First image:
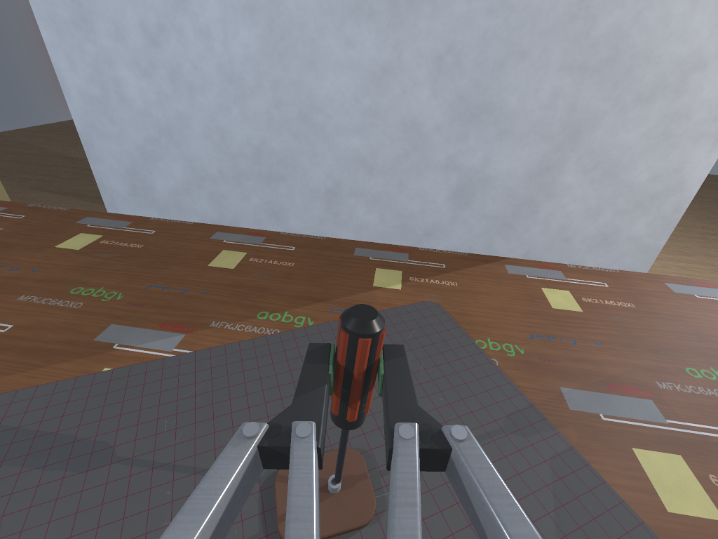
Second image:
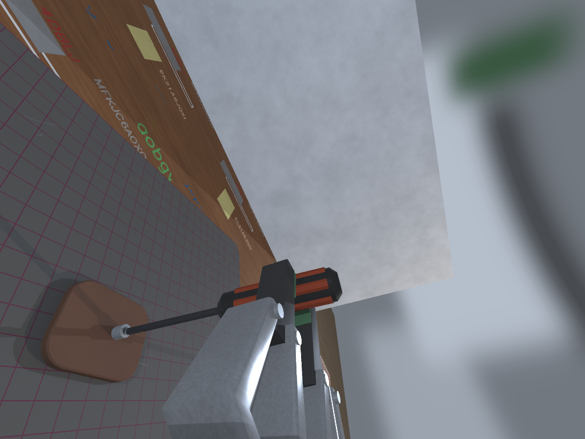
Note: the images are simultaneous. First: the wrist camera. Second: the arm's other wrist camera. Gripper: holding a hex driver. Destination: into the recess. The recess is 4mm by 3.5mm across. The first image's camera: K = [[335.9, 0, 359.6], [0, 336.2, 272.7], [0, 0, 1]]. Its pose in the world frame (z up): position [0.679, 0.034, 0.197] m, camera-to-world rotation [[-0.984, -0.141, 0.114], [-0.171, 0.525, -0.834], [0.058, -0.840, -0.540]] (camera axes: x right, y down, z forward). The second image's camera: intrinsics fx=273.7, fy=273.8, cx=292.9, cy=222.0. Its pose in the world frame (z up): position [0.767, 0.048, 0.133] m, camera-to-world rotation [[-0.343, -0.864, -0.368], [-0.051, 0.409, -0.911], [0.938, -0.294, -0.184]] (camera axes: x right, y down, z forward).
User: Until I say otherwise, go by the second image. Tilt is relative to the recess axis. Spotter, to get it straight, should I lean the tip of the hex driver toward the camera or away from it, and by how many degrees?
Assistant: Away from the camera, 3°
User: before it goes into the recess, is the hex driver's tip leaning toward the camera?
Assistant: yes
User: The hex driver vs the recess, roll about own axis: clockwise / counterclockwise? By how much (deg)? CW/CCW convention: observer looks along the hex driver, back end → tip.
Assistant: Hard to tell from this view: probably between 25 degrees clockwise and 7 degrees counterclockwise. I'd look again from closer, or from another side.
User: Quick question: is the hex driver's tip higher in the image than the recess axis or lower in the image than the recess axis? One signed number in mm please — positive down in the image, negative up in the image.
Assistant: +0.7
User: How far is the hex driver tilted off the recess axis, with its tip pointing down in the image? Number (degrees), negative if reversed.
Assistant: -2
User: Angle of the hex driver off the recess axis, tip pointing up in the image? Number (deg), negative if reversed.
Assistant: +2
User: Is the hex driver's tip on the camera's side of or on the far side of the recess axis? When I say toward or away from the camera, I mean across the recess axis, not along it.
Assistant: far side
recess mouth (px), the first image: [334, 481]
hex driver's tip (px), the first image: [337, 480]
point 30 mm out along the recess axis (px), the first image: [335, 449]
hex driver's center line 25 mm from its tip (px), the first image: [341, 453]
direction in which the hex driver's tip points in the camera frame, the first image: [-0.12, 0.85, 0.52]
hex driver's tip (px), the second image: [128, 331]
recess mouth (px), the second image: [125, 330]
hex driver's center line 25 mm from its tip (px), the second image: [171, 321]
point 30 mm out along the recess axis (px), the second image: [175, 317]
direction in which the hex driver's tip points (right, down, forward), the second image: [-0.96, 0.26, 0.14]
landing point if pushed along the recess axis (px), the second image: [127, 331]
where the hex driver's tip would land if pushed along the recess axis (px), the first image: [337, 480]
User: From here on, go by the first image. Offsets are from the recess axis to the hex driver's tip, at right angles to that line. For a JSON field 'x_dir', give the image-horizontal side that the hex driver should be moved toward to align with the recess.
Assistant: left
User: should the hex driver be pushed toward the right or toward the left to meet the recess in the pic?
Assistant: toward the left
